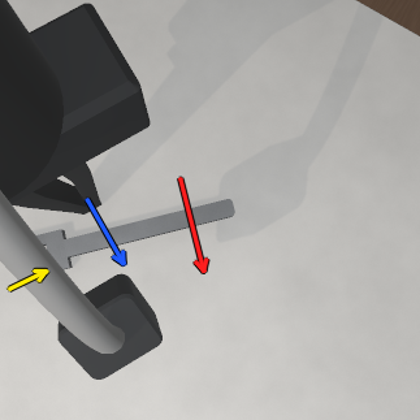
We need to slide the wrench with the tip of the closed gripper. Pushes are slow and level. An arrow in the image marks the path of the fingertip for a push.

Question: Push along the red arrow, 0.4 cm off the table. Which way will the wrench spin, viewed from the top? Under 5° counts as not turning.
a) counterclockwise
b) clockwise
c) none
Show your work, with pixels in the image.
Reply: The push goes from [180, 178] to [203, 271].
In the image, it goes mostly down.
The center of mass is at [121, 235].
The push's line passes right of the center of mass.
Pushing down, right of the center of mass, turns it clockwise.
Answer: b
